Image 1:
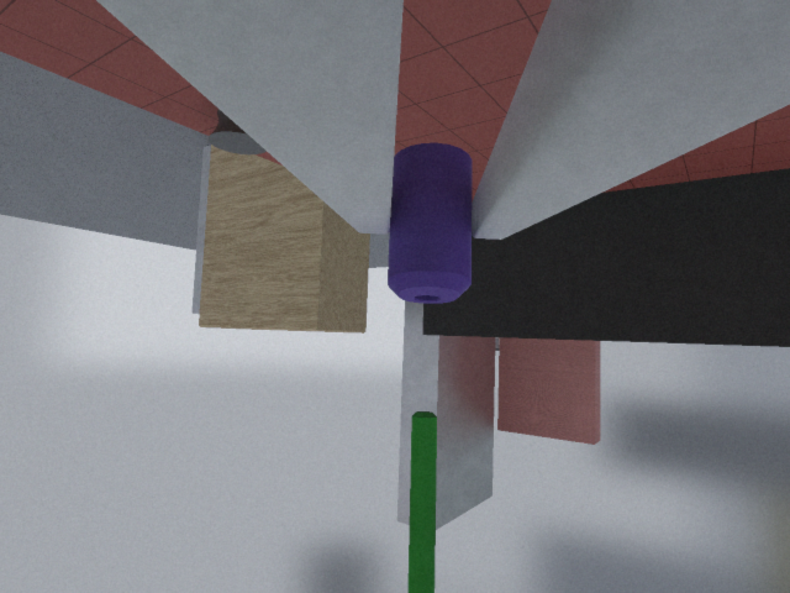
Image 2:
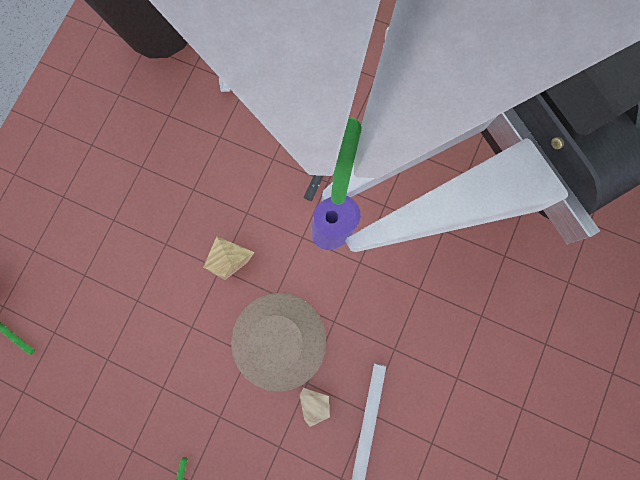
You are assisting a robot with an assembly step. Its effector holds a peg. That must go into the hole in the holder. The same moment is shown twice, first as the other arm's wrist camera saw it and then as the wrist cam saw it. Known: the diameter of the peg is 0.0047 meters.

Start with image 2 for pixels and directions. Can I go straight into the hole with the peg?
No. Tilt the peg's tail end 2° right and 4° away from the camera, pivoting on its tip. Then slide it straight in.
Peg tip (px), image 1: [424, 412]
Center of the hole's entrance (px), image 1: [426, 298]
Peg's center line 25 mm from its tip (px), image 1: [421, 556]
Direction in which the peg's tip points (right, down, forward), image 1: [0.03, -0.99, 0.15]
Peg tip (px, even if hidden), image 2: [338, 198]
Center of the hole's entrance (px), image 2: [332, 216]
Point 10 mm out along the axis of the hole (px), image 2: [334, 208]
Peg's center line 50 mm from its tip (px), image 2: [350, 126]
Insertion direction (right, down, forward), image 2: [-0.07, 0.23, 0.97]
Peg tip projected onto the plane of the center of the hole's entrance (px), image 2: [332, 216]
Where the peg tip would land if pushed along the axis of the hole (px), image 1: [426, 298]
